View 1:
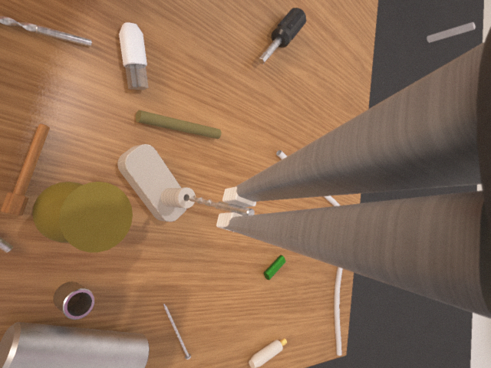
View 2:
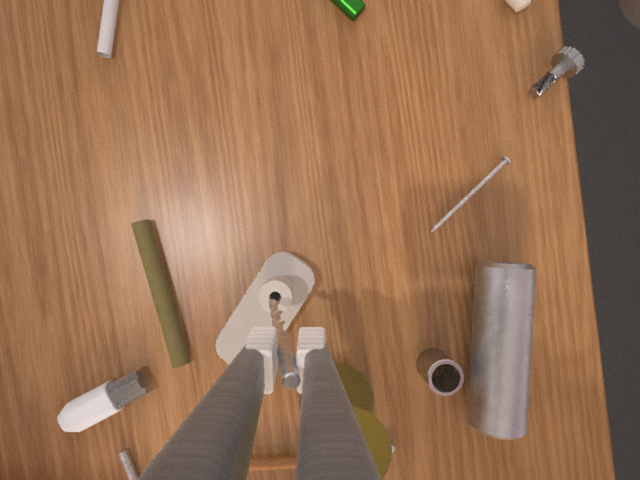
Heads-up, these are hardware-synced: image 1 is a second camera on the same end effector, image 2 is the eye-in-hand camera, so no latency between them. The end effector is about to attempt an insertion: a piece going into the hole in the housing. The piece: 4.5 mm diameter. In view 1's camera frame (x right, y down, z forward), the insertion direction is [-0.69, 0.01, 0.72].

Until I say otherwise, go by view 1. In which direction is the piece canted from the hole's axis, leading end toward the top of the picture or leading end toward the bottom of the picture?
up
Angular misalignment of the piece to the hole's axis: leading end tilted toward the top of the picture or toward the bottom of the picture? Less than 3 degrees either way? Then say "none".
up
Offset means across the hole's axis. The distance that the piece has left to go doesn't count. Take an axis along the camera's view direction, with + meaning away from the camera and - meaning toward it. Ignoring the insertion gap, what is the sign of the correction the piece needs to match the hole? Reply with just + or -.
+
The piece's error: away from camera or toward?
Toward the camera.
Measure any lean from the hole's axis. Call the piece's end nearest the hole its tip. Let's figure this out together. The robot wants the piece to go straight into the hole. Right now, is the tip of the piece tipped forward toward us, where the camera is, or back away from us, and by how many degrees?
Back away from us, 9 degrees.
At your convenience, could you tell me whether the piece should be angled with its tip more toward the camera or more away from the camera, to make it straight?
Toward
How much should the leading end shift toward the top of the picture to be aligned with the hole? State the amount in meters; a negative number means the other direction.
-0.0001
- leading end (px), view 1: [191, 197]
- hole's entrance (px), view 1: [187, 197]
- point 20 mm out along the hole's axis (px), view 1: [205, 198]
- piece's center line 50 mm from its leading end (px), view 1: [232, 208]
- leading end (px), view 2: [274, 302]
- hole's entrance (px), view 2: [275, 297]
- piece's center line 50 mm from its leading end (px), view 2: [285, 353]
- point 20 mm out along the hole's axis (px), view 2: [270, 305]
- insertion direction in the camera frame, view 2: [-0.03, -0.02, 1.00]
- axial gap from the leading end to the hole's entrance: 0.0069 m
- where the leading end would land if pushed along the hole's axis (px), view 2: [275, 299]
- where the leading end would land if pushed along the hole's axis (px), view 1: [185, 197]
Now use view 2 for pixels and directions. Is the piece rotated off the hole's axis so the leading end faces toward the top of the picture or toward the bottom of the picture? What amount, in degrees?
up, 8 degrees
